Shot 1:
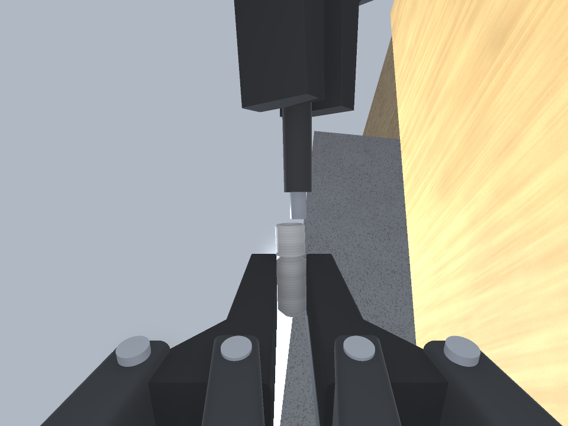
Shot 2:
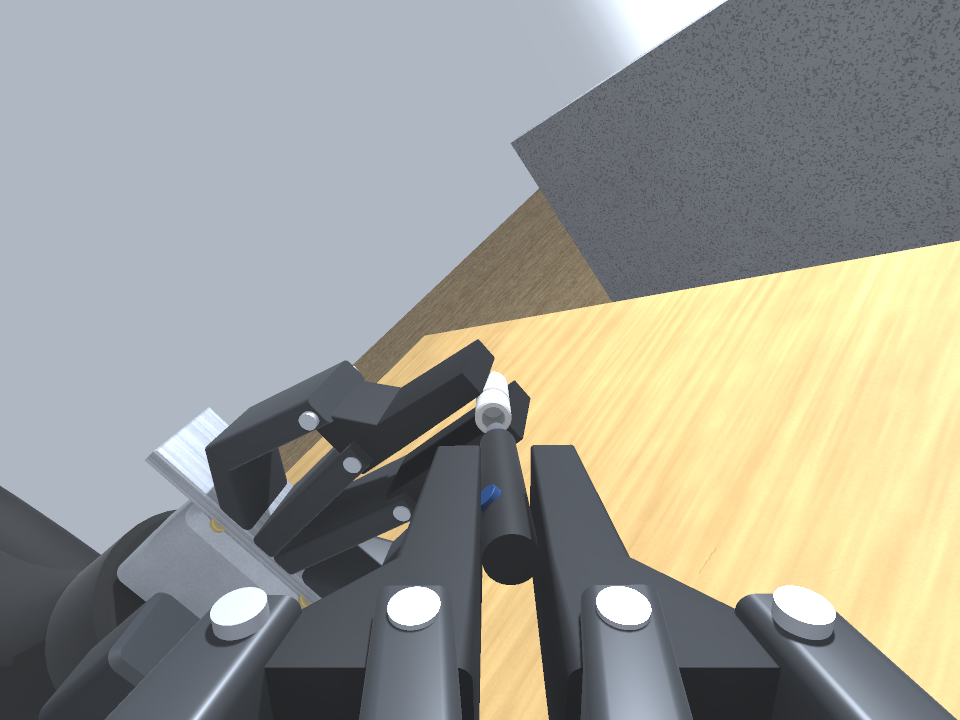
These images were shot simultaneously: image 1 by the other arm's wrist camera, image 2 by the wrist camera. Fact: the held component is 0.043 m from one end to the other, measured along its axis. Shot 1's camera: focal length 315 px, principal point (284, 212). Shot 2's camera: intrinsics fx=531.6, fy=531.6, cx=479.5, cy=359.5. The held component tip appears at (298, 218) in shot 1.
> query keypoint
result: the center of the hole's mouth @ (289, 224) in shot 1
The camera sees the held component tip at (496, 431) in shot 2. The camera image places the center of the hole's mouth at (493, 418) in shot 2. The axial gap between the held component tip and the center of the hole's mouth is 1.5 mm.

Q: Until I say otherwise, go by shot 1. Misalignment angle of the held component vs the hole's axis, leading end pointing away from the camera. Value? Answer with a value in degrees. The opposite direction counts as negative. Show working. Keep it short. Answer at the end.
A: If it were straight, the held component would be seen about 84° from end-on
It's seen about 85° from end-on
Its tail end leans 85 - 84 = 1° away from the camera, so its leading end points toward the camera
Answer: -1
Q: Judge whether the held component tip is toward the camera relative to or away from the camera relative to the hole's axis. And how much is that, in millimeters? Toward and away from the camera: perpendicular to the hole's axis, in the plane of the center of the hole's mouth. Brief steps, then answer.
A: Shot 1: leading end at (298, 218), hole at (289, 224)
Shot 2: leading end at (496, 431), hole at (493, 418)
Let g be the gap along the axis, d the offset away from shot 1's camera, and s the offset to the right in shot 1
s ≈ 2.2 mm
In shot 1 it looks 1.4 mm out along the axis: 0.99 g + 0.12 d = 1.4
In shot 2 it looks 0.5 mm across the axis (right is positive): 0.8 d + 0.6 s = 0.5
Solving: g = 1.5 mm, d = -1.0 mm
Answer: toward, 1.0 mm
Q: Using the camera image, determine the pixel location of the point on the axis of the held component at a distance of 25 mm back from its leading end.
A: (297, 119)
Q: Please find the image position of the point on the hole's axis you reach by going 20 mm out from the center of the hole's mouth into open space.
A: (287, 146)
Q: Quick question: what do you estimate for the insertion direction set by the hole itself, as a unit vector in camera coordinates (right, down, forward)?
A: [0.03, 1.00, 0.08]
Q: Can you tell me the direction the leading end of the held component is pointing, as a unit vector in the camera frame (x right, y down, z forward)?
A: [0.01, 1.00, 0.06]
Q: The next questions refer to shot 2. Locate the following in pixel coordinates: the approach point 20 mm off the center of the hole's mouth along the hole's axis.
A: (494, 460)
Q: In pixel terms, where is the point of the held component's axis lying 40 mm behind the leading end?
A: (509, 545)
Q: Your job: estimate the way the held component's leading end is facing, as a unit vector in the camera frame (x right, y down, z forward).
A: [-0.02, -0.26, 0.97]
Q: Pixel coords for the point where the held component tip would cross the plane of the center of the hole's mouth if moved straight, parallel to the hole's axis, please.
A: (496, 428)
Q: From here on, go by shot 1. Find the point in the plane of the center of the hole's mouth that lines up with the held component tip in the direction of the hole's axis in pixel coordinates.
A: (298, 224)
